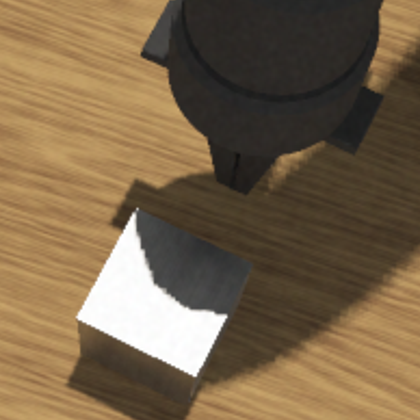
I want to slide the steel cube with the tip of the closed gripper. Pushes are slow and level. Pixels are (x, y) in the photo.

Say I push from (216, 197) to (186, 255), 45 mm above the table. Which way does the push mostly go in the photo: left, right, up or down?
down

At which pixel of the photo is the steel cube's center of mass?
(162, 311)

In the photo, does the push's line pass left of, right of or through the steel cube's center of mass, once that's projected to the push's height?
Through it

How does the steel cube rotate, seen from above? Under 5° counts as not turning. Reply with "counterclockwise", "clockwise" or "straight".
straight
